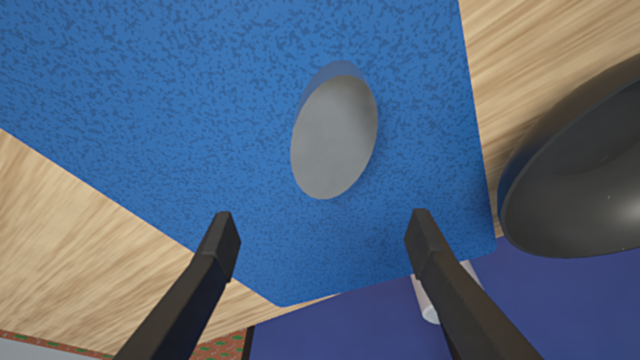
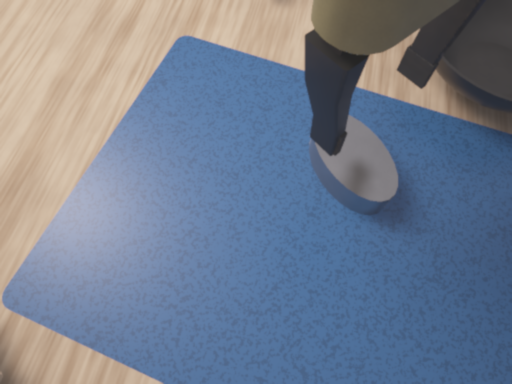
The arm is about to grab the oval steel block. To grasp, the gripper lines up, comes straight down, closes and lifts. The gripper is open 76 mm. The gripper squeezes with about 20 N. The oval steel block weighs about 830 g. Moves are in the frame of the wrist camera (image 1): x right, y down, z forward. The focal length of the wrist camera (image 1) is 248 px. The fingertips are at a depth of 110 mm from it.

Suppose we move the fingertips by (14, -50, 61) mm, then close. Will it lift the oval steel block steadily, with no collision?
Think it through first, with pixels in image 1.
Open fingertips: (286, 138) and (395, 136)
Their height above the table: 12 mm
Way in: clear.
The fingers overlap it by 16 mm from their tips.
Width at the pads: 53 mm
Once gripped, the pads press on it head-on.
Weight: about 830 g
Center of mass: (331, 137), 1 mm horizontally from the middle of where it's gripped
The pads can hold that.
Answer: Yes

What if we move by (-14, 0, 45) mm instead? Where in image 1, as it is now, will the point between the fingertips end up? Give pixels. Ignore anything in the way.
(298, 212)

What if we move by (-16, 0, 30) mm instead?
(293, 216)

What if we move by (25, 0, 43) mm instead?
(361, 213)

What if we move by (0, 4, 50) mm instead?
(321, 218)
